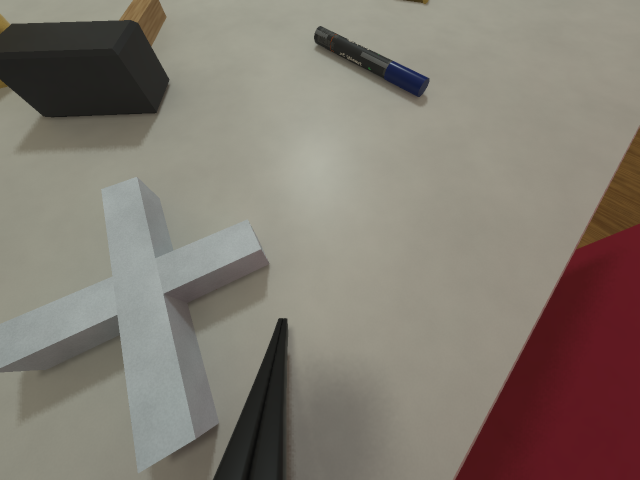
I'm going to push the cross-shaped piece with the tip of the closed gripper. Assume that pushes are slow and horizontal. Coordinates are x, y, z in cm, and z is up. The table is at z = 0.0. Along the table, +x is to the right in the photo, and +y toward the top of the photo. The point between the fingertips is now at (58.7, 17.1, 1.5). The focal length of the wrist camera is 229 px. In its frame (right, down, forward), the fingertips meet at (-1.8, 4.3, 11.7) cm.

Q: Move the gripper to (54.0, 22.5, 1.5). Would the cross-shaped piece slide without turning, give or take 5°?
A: No

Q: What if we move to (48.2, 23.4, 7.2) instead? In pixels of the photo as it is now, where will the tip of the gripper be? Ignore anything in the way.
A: (20, 146)

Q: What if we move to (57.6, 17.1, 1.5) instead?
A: (262, 323)

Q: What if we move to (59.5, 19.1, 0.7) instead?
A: (302, 288)

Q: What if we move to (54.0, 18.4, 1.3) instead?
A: (201, 298)
